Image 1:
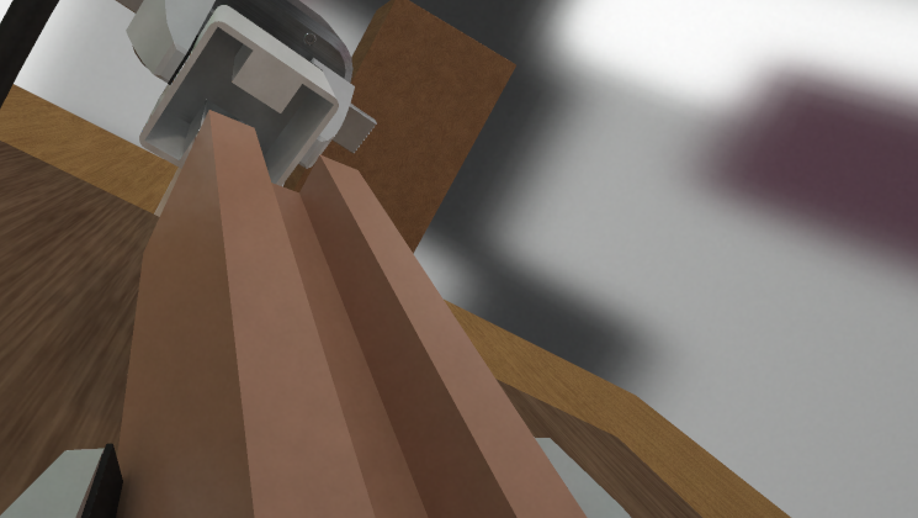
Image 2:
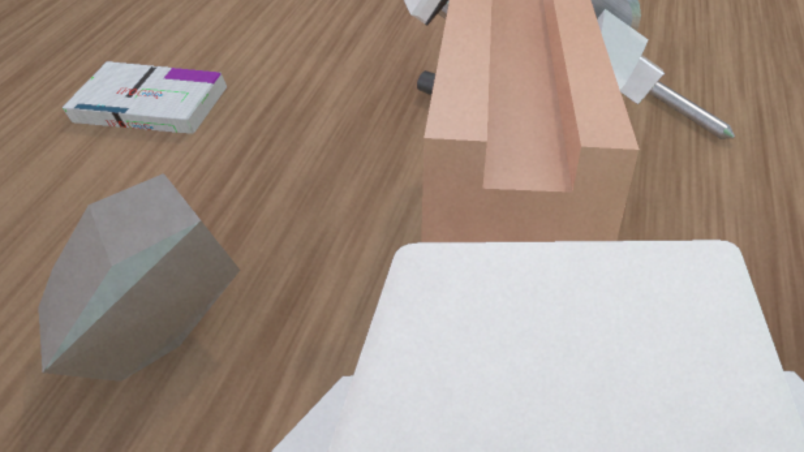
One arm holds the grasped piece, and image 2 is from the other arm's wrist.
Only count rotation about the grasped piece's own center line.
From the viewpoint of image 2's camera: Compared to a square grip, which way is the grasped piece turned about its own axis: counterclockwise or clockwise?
Counterclockwise
